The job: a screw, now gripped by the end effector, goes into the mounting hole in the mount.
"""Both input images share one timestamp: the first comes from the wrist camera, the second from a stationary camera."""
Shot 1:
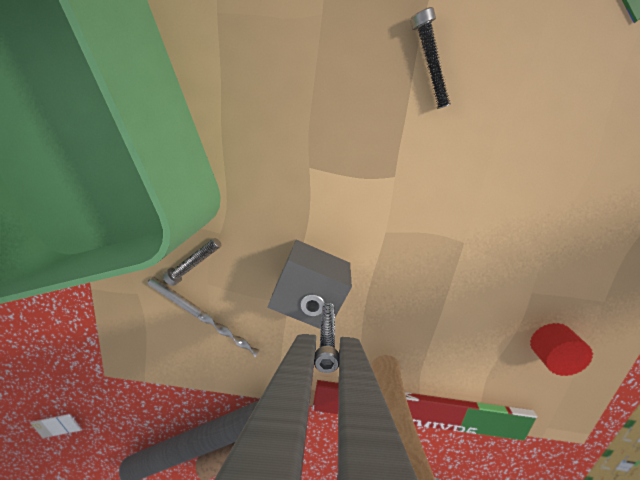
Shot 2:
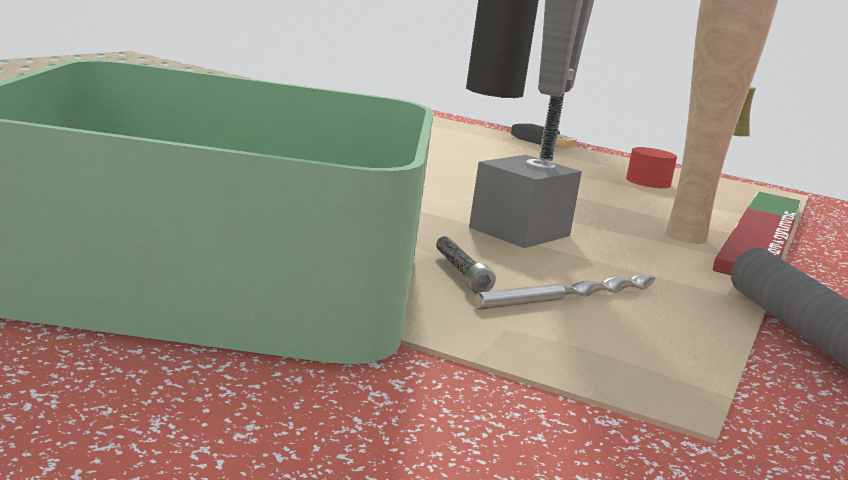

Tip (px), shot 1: [328, 307]
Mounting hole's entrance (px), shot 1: [312, 306]
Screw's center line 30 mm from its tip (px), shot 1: [327, 351]
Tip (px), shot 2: [545, 159]
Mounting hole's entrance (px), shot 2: [540, 162]
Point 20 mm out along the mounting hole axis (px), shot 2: [549, 112]
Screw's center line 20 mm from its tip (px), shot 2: [554, 109]
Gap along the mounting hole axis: 0.2 mm
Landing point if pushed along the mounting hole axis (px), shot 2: [545, 159]
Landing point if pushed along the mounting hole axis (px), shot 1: [328, 307]

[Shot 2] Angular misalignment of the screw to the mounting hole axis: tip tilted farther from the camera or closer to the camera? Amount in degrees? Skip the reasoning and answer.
Closer, 1°

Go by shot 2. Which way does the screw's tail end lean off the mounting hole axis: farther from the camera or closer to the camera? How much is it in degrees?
Farther, 1°

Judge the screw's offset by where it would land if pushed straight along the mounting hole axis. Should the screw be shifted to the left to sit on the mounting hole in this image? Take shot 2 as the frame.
Yes

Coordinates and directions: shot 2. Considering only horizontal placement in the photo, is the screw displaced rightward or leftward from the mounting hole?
It's displaced rightward.

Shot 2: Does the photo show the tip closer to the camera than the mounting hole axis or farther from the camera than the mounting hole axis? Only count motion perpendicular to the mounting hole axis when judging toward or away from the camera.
Farther
